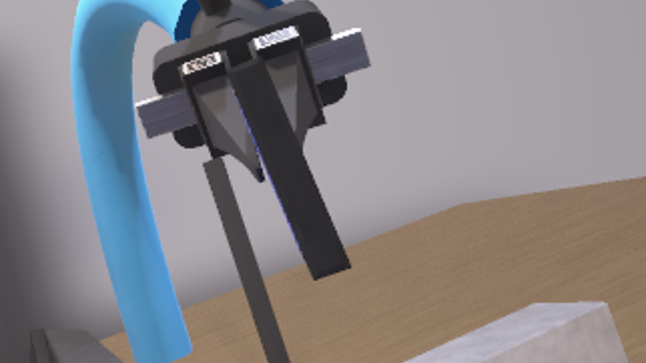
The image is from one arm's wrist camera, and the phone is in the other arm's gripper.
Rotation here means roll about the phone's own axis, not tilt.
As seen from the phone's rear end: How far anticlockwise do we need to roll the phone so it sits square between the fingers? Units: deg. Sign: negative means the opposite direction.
4
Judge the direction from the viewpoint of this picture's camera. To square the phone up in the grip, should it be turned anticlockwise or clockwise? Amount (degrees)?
Clockwise, 4 degrees
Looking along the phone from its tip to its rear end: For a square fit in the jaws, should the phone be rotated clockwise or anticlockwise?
Clockwise
